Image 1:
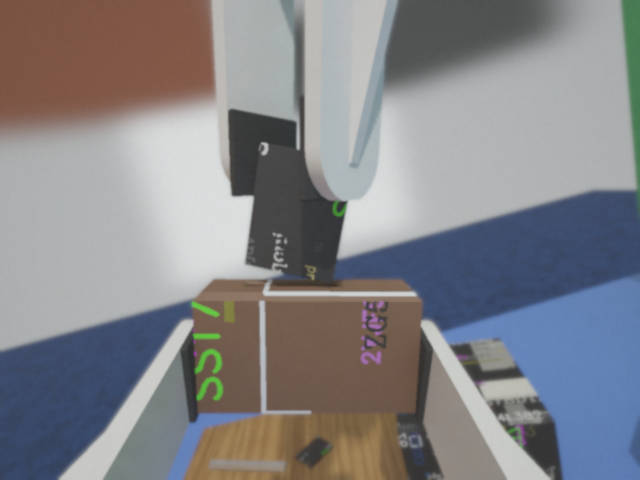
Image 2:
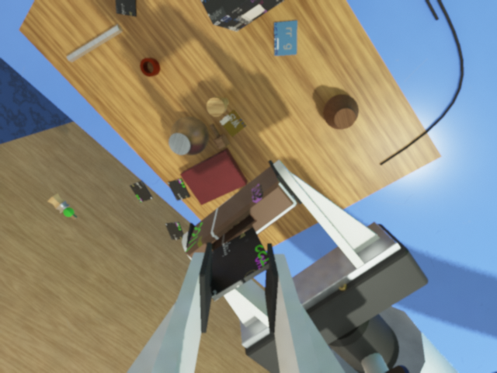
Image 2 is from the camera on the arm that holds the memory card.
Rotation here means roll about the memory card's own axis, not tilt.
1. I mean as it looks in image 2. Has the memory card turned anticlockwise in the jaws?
Yes
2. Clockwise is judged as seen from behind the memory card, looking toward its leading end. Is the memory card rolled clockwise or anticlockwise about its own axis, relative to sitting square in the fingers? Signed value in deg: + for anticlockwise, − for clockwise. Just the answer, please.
31
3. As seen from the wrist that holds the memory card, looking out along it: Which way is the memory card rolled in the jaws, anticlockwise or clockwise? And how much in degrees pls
31 degrees anticlockwise
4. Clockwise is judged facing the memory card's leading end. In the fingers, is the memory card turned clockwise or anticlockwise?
Clockwise
